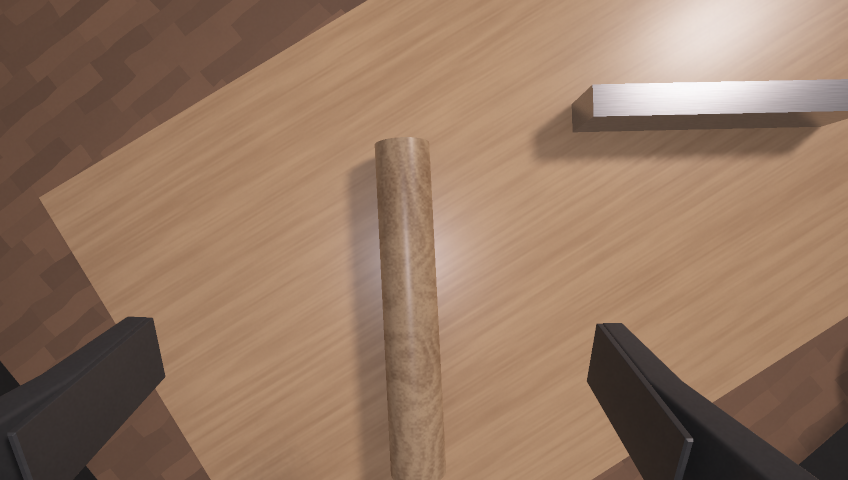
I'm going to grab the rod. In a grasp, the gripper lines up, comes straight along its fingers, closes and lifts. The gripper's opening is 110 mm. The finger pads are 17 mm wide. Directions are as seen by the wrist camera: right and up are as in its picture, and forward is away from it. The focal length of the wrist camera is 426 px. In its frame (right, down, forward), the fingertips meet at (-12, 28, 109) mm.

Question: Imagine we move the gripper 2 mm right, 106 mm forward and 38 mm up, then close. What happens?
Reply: The fingers miss it, and close on air.

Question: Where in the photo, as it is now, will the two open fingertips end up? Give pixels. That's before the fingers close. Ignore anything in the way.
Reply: (294, 218) and (512, 221)

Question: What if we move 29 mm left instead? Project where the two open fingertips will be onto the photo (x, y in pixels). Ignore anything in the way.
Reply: (46, 347) and (478, 352)

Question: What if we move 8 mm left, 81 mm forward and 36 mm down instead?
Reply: (255, 382) and (502, 384)
